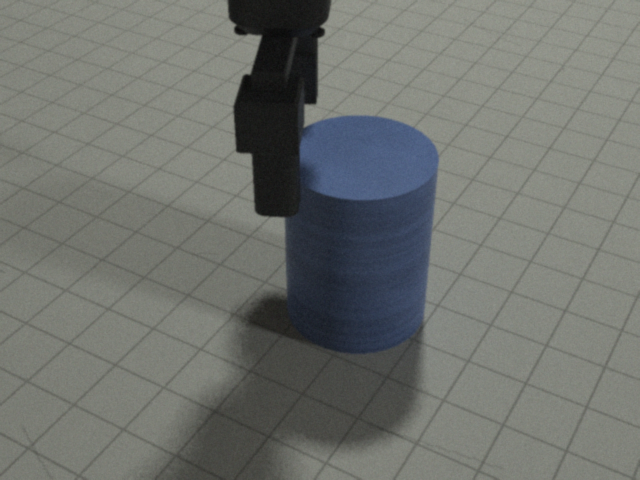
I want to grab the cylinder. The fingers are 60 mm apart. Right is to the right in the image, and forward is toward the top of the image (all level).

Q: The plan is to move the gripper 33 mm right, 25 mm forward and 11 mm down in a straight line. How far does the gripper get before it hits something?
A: About 7 mm
